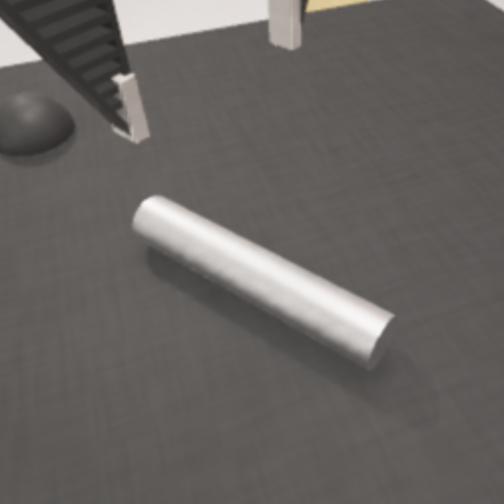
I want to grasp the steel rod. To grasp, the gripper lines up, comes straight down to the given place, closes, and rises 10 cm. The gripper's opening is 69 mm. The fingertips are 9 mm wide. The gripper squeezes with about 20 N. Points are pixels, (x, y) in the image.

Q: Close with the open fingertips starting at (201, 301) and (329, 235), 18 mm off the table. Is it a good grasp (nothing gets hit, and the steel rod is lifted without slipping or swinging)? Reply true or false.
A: false
